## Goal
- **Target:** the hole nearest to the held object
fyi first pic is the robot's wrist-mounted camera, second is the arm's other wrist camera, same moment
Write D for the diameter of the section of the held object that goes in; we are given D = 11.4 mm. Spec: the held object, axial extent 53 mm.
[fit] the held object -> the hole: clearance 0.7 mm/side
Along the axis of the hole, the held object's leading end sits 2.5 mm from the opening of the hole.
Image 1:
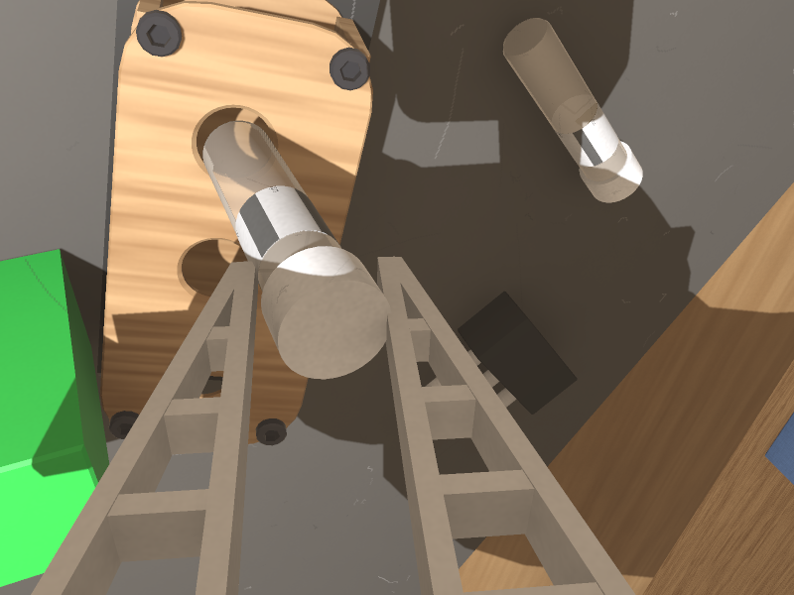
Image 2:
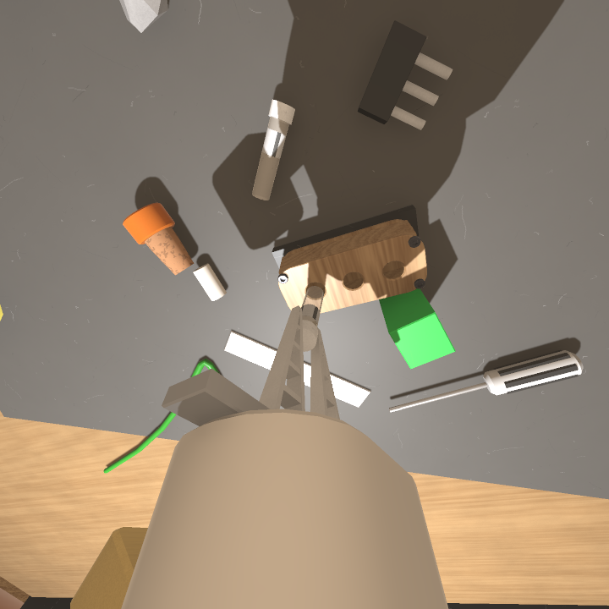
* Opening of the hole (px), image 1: (235, 145)
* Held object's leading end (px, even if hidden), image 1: (236, 151)
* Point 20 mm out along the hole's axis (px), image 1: (238, 201)
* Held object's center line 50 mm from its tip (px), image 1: (329, 319)
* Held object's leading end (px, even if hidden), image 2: (315, 293)
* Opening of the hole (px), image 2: (315, 291)
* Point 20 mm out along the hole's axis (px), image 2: (315, 310)
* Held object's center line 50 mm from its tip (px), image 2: (303, 337)
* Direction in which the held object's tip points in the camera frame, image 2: [0.15, -0.47, 0.87]
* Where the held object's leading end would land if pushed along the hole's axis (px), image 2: (315, 291)
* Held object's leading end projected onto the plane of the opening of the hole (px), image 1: (236, 145)

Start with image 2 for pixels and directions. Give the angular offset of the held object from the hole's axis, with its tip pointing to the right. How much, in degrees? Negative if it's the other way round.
+6.1

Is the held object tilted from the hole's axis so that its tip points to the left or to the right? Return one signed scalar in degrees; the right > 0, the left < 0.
+6.1

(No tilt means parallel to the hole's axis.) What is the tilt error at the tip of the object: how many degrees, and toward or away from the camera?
9.2° away from the camera

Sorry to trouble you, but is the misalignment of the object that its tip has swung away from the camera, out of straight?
Yes

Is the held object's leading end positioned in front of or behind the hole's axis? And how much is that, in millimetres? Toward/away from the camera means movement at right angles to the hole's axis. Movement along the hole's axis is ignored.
In front, 0.1 mm

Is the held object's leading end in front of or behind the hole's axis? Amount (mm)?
In front, 0.1 mm
